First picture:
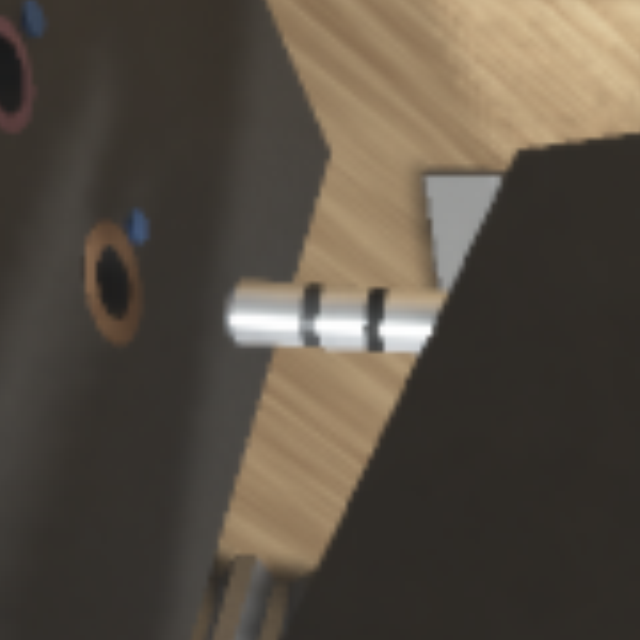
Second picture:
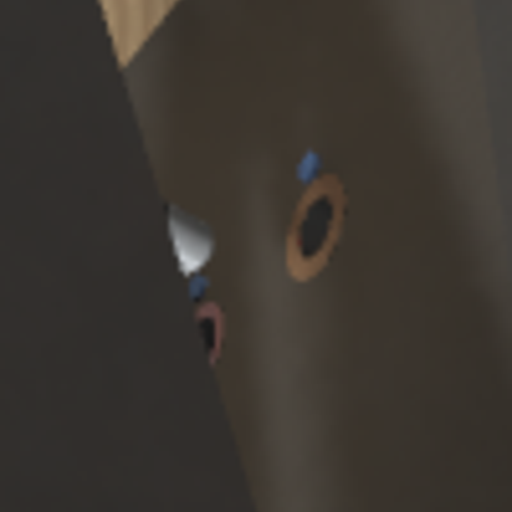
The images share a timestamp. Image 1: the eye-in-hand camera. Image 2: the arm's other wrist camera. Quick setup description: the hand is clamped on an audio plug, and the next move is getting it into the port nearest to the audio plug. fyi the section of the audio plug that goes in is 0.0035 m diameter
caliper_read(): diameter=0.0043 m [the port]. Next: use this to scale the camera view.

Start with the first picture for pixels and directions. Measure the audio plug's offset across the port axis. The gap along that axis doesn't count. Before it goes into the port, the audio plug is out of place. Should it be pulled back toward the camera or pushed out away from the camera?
Pushed out
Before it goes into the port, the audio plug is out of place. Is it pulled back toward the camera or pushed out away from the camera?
Pulled back
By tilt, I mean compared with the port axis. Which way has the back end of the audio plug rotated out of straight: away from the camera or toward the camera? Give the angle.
Away from the camera, 8°
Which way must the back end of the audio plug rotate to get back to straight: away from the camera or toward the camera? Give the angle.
Toward the camera, 8°
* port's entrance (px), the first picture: (112, 282)
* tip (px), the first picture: (230, 310)
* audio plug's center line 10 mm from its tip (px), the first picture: (412, 321)
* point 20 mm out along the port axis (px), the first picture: (448, 236)
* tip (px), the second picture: (199, 251)
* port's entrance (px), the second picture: (315, 227)
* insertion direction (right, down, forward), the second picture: [0.89, 0.33, 0.31]
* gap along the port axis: 8 mm
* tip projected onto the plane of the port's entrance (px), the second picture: (314, 289)
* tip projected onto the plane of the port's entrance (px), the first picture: (87, 329)
